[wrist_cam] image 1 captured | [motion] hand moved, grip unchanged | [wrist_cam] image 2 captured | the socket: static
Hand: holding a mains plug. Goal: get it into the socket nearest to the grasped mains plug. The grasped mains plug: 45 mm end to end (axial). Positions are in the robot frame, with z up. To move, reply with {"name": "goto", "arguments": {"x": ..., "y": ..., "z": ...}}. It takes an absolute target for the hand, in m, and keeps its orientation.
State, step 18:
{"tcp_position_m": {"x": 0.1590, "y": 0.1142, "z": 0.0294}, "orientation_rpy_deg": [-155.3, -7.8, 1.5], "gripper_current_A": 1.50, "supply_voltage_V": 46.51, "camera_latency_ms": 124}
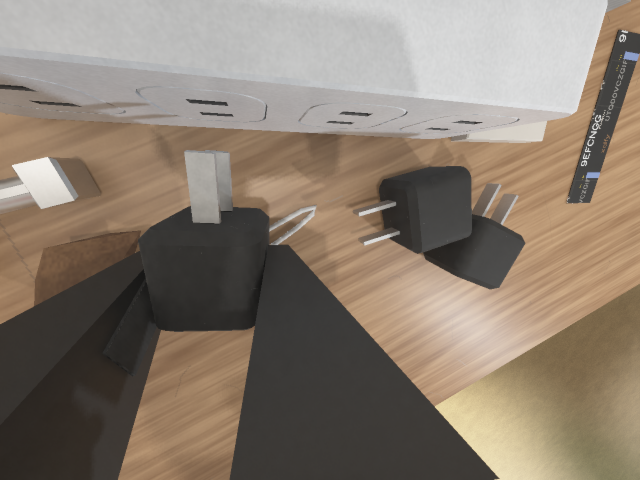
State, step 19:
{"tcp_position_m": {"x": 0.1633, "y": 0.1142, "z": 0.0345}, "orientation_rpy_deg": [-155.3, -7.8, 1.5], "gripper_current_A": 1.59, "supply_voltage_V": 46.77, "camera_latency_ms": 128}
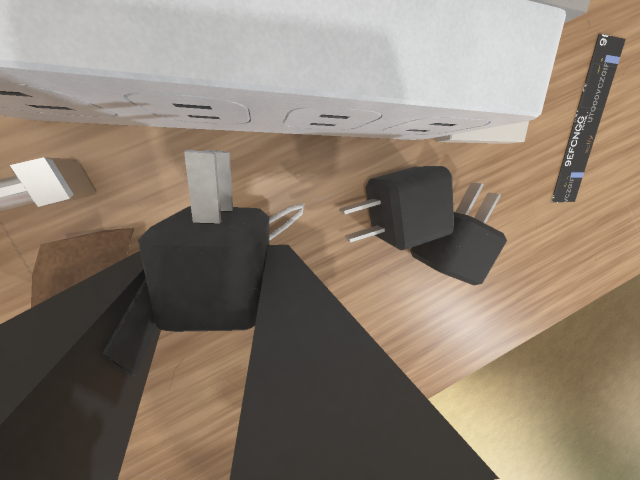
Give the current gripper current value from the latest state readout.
1.59 A
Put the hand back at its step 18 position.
{"name": "goto", "arguments": {"x": 0.1590, "y": 0.1142, "z": 0.0294}}
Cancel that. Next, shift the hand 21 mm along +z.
{"name": "goto", "arguments": {"x": 0.1633, "y": 0.1142, "z": 0.0555}}
